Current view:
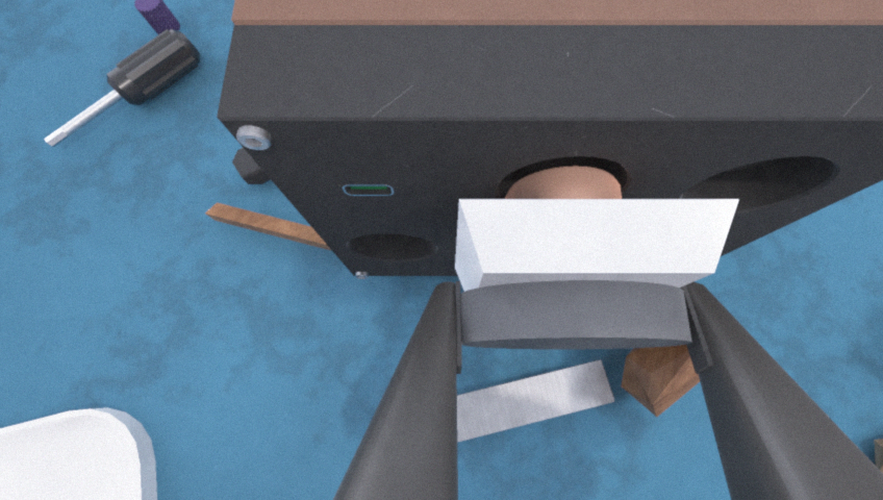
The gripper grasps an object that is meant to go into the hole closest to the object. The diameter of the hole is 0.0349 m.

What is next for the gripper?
It's lined up and straight, so guide it straight in.
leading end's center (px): x=560, y=192
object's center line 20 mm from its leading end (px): x=566, y=261
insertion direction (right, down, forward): [0.00, -0.96, 0.30]
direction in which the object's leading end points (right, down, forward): [0.00, -0.96, 0.30]
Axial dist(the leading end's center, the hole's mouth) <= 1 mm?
yes
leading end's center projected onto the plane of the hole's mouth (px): x=560, y=190
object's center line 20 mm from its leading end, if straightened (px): x=566, y=261
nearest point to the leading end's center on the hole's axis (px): x=560, y=192
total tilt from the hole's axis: 0°
